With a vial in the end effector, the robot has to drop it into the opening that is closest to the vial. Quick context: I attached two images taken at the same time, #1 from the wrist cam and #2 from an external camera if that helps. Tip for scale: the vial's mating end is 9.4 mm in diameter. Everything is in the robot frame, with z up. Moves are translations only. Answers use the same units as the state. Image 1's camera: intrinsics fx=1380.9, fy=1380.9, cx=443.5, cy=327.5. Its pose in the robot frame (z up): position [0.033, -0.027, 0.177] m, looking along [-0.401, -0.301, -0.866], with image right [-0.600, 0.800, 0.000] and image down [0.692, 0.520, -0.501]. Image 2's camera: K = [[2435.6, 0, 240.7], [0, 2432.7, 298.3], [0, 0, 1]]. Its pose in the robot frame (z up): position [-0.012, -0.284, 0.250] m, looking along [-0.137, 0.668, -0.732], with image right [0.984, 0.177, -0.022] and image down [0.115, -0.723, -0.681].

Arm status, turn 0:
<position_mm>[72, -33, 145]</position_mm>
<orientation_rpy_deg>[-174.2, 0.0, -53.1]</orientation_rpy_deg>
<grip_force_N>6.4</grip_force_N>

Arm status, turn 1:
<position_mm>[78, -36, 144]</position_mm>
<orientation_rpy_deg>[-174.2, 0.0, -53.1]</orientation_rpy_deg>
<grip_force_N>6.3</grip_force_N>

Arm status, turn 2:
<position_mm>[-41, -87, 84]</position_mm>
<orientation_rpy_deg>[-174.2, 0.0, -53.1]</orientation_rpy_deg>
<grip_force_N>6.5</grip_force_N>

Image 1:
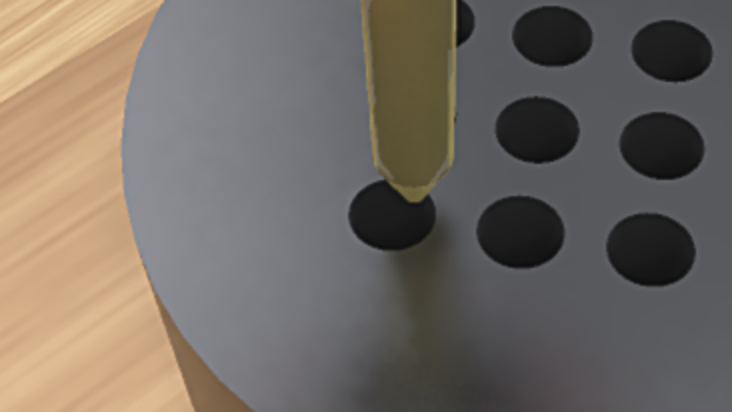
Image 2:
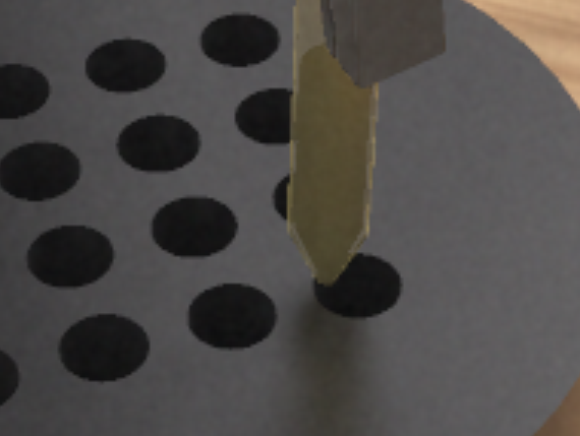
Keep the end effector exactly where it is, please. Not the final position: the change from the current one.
[0, 0, 0]
